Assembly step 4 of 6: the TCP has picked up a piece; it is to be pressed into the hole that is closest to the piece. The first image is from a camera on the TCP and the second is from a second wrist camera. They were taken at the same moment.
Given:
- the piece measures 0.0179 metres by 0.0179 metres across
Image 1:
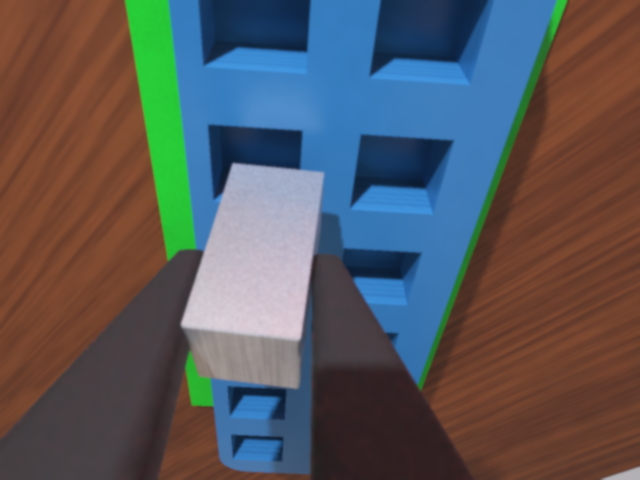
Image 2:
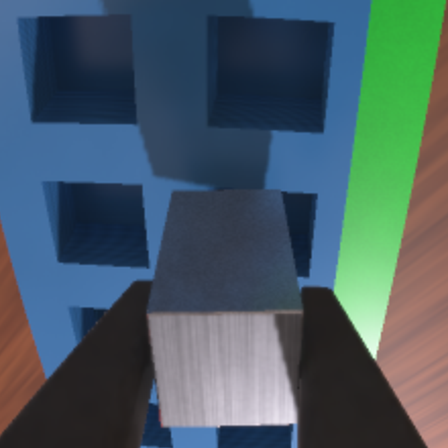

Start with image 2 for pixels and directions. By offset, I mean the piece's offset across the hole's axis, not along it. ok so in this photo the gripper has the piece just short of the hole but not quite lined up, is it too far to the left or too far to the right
too far to the left
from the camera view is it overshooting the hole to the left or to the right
to the left
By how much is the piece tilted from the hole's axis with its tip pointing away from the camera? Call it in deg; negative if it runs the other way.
10
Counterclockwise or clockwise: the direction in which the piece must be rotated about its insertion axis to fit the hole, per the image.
clockwise
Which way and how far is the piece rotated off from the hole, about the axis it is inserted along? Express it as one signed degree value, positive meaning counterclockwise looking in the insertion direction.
+2°
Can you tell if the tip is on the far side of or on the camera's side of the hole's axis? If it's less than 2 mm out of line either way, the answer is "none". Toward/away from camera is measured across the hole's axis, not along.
camera's side
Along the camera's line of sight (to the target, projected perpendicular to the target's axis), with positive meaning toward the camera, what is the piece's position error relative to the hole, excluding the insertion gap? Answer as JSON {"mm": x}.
{"mm": 3.0}
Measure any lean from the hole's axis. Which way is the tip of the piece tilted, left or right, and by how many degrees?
Left, 4 degrees
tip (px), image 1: (279, 199)
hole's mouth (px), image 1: (255, 167)
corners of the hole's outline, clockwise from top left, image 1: (207, 124), (302, 130), (298, 206), (213, 201)
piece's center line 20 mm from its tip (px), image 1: (262, 277)
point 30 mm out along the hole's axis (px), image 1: (238, 264)
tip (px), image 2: (227, 237)
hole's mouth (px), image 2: (260, 234)
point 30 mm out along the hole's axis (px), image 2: (249, 357)
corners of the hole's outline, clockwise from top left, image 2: (207, 187), (317, 193), (309, 277), (209, 272)
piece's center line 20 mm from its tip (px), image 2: (226, 300)
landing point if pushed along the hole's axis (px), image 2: (230, 217)
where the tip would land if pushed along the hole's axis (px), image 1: (281, 182)
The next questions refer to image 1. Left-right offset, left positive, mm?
-5.8 mm
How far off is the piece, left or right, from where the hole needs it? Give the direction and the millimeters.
5.8 mm right
